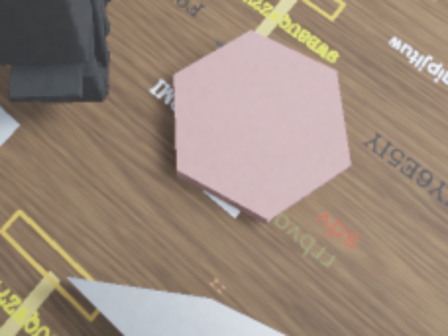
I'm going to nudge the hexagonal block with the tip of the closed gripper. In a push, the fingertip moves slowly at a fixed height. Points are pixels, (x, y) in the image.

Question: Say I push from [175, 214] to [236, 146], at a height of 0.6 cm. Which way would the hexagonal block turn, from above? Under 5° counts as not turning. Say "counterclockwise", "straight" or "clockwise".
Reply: straight
